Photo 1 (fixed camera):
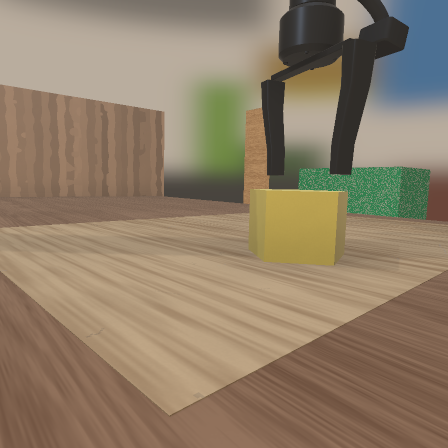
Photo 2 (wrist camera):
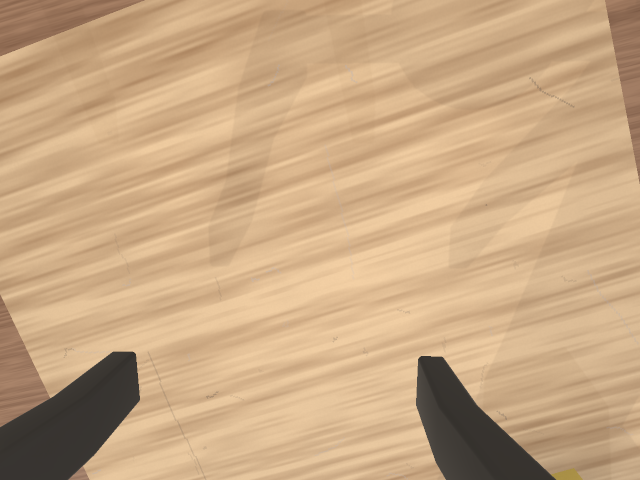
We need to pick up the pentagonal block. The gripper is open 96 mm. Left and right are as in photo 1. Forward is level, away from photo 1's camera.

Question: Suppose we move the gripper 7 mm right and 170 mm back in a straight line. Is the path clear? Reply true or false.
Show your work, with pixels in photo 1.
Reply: Path of the gripper's tip: (303, 175) to (385, 168)
Height above the table: 52 mm to 52 mm
Nothing is in the way.
Answer: true
